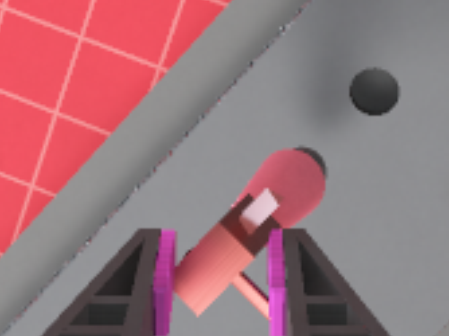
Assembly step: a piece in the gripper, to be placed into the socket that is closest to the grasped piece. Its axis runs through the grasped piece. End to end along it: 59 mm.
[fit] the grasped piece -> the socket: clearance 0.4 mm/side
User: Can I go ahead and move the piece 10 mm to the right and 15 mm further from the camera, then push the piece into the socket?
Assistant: No. That move goes the wrong way. Tilt the piece's tail end 9° to the right, pivoting on its tip. Move the piece 10 mm to the right and 15 mm nearer to the camera. Then slide it straight in.
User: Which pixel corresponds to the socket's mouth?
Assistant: [374, 91]
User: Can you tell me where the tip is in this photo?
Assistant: [303, 169]
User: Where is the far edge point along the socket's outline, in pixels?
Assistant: [368, 115]
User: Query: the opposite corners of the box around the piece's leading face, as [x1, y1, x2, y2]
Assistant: [281, 147, 326, 192]
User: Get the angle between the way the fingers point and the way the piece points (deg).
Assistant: 18°
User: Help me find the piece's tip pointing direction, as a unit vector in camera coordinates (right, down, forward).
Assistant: [0.30, -0.12, 0.95]
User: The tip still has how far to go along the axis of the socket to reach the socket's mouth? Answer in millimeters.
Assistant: Can't tell exactly from nearly end-on: about 0 to 21 mm. A look from the side would settle it.
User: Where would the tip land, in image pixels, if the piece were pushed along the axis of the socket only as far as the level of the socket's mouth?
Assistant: [311, 145]
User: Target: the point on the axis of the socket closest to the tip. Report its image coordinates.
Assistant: [371, 112]
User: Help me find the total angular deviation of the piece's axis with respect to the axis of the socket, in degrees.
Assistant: 9°
